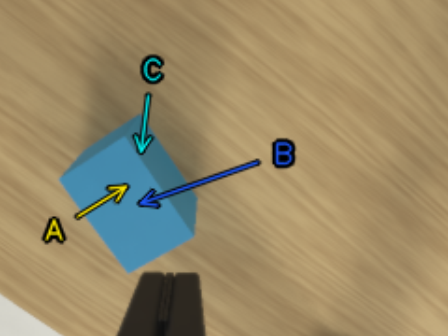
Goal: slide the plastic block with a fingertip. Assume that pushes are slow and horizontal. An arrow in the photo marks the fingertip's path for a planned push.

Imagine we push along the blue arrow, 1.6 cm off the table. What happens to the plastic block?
It slides, and turns clockwise by about 50° (seen from above).
